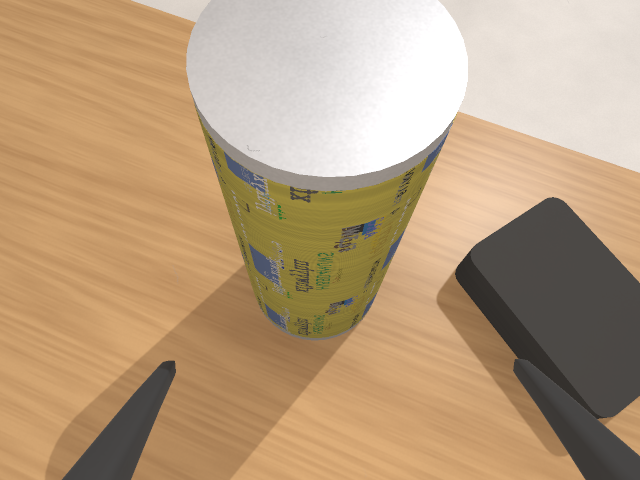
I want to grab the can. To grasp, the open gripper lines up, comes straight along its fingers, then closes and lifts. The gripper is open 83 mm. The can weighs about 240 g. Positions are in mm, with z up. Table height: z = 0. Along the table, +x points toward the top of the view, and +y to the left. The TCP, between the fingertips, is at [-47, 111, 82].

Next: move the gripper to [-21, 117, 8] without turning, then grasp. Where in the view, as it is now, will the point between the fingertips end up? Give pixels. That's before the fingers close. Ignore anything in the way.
[317, 329]

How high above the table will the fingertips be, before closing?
8 mm

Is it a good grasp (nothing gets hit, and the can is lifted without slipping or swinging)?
No.
